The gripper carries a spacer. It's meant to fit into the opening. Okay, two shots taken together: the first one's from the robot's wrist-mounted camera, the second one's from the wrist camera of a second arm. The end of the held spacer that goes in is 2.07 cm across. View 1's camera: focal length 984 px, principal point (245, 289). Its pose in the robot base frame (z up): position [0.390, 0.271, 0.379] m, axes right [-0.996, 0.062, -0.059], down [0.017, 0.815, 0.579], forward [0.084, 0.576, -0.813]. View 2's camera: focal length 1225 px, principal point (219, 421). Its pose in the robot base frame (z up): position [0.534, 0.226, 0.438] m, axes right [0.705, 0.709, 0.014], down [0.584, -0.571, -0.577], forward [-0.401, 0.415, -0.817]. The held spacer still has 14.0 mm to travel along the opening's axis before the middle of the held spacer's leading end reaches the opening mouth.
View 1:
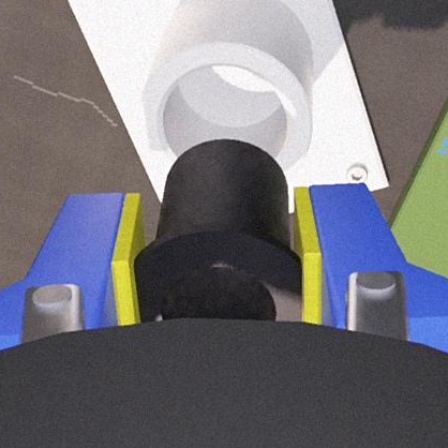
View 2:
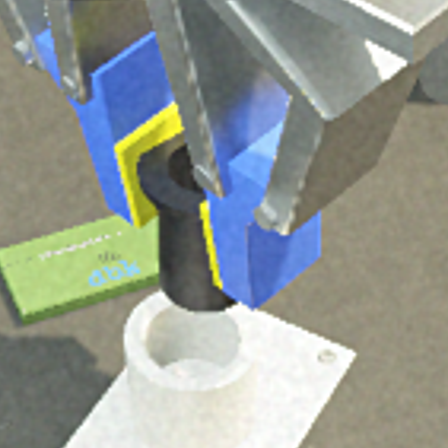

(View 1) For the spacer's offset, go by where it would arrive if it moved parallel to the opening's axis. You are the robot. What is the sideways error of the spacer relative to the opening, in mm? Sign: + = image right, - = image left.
+2 mm
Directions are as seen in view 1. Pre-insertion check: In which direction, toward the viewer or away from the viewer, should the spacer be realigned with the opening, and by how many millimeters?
Toward the viewer, 5 mm
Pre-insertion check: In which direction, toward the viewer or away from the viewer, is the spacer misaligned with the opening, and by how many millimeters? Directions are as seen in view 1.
Away from the viewer, 5 mm
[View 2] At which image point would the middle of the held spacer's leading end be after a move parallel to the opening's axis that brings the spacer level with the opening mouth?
(205, 320)
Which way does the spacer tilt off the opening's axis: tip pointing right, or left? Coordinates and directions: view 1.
Left
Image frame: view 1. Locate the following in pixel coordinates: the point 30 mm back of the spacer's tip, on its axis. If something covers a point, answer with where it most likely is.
(219, 307)
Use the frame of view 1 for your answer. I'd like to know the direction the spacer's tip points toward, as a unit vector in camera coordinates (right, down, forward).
[0.02, -0.61, 0.79]
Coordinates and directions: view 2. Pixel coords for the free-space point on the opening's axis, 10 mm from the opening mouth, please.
(192, 306)
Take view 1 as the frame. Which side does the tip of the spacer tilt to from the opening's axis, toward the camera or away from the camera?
Toward
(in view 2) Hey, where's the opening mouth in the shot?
(192, 335)
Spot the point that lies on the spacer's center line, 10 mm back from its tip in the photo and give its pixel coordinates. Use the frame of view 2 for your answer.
(206, 245)
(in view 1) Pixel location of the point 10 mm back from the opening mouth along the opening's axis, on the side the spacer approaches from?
(219, 154)
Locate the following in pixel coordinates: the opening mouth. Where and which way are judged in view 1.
(224, 127)
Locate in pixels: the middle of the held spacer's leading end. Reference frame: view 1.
(226, 194)
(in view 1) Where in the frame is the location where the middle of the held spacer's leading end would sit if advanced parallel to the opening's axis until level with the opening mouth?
(232, 154)
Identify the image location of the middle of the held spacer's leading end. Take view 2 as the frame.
(206, 278)
